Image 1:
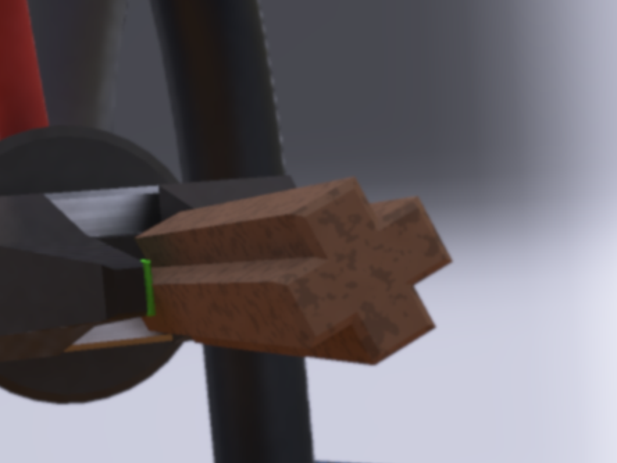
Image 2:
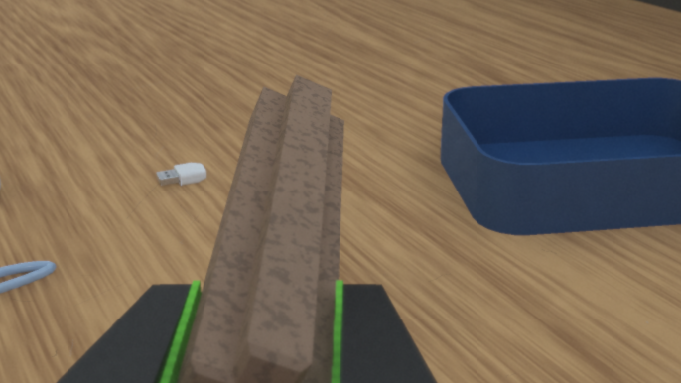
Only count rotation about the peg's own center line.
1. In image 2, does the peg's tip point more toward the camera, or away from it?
Away

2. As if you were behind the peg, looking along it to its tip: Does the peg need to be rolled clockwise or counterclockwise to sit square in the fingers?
Counterclockwise
